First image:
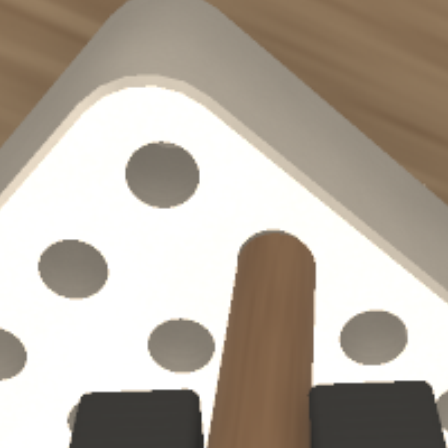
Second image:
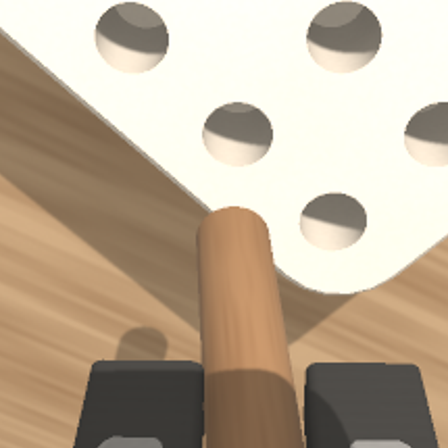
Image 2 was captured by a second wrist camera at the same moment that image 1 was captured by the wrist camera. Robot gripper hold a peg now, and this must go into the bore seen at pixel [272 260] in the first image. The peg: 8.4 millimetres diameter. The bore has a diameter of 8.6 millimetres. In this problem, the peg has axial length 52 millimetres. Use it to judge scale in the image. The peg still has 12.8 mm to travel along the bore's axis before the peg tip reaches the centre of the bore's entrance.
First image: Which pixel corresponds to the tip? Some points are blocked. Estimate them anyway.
(276, 267)
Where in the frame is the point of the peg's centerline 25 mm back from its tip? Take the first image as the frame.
(261, 414)
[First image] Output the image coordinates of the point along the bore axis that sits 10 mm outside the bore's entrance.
(274, 306)
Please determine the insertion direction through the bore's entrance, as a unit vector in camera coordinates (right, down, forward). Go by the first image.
[0.03, -0.51, 0.86]
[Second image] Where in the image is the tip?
(232, 237)
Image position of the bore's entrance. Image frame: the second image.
(237, 135)
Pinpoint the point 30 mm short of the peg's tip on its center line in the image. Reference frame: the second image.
(252, 425)
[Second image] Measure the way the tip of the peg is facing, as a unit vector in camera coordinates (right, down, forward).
[-0.04, -0.54, 0.84]
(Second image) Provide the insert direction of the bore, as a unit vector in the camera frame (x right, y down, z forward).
[0.03, -0.51, 0.86]
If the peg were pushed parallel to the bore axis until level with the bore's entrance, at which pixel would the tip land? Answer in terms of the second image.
(234, 185)
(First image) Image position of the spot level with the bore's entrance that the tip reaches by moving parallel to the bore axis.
(273, 210)
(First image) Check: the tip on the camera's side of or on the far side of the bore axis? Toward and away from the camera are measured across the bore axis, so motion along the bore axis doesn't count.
camera's side
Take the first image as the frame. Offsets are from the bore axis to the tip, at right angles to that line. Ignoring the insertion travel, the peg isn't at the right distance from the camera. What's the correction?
Move it farther from the camera.
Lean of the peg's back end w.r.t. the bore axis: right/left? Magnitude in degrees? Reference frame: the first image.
left, 4 degrees
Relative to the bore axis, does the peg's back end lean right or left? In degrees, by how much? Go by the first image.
left, 4 degrees
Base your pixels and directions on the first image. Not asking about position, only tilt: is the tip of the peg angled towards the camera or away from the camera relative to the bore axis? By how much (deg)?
away, 2 degrees
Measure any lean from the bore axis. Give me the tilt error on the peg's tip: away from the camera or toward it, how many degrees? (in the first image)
Away from the camera, 2°
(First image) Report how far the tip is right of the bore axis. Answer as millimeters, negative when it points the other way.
0.4
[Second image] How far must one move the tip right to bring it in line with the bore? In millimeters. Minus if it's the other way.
0.3
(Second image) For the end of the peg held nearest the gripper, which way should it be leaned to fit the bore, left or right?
left
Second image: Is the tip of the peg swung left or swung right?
It's swung left.
